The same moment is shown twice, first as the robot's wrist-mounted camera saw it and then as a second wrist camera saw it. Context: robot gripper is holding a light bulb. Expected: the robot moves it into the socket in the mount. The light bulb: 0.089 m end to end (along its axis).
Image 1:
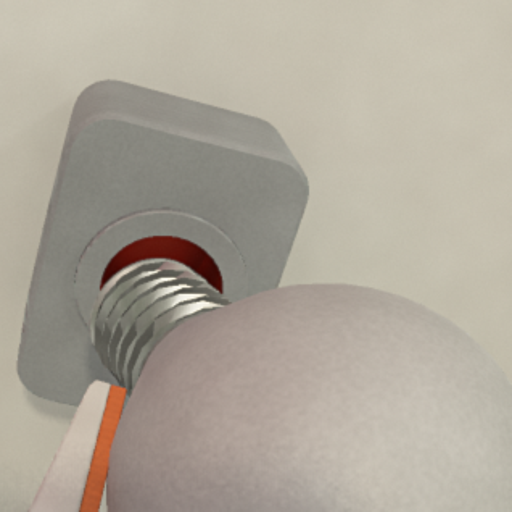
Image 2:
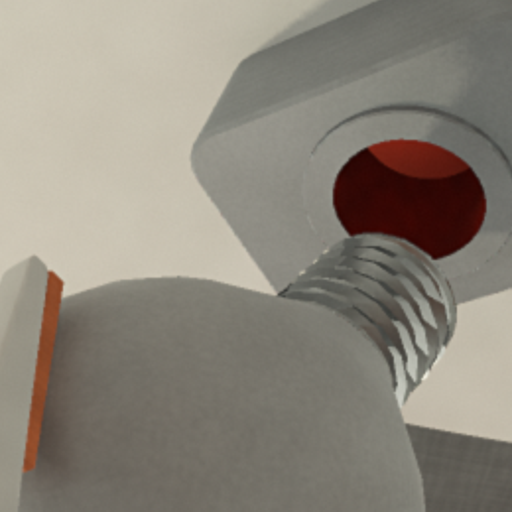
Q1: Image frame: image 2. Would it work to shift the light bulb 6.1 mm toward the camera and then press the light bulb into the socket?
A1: Not yet. Tilt the light bulb's rear end 17 degrees right and 10 degrees away from the camera, pivoting on its leading end. Then make that move, and slide it straight in.
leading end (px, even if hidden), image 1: (148, 315)
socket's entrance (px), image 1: (161, 291)
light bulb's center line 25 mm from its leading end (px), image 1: (206, 377)
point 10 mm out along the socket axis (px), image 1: (165, 314)
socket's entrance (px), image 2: (408, 203)
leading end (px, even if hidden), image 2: (386, 300)
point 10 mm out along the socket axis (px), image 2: (400, 239)
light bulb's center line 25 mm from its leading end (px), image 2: (313, 377)
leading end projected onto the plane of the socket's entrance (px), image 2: (402, 230)
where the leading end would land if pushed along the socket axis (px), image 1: (143, 272)

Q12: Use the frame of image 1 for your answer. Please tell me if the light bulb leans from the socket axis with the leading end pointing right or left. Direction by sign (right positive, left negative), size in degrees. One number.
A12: -20

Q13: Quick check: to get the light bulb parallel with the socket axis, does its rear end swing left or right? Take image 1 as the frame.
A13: left

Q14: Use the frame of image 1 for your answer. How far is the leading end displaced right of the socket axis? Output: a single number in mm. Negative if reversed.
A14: -3.4
